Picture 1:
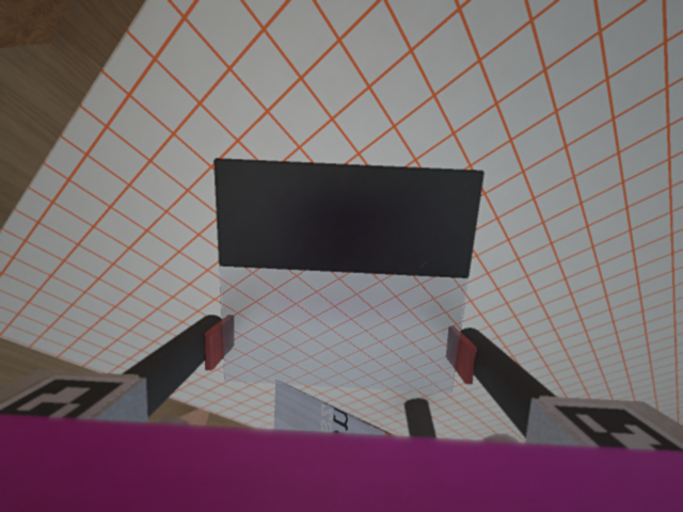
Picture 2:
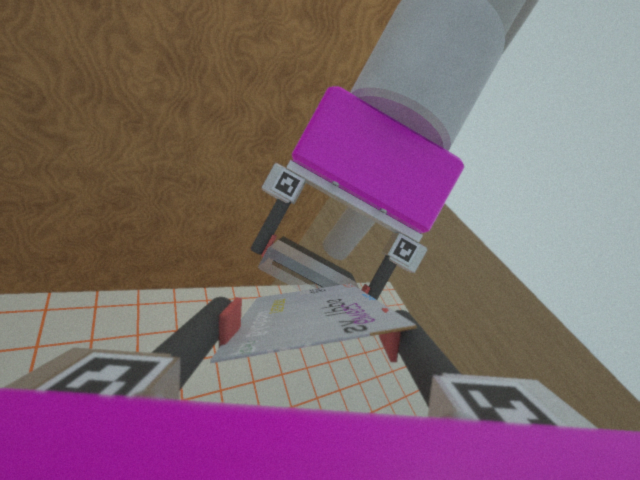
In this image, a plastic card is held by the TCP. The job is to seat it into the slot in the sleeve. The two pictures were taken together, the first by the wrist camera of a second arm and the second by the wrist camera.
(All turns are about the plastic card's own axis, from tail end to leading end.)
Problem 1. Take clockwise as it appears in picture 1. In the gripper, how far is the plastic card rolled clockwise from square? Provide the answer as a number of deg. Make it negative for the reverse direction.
+12

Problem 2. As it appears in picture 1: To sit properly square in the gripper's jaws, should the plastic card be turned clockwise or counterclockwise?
Counterclockwise

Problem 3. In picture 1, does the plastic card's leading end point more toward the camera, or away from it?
Toward

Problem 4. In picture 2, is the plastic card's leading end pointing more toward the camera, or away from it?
Away
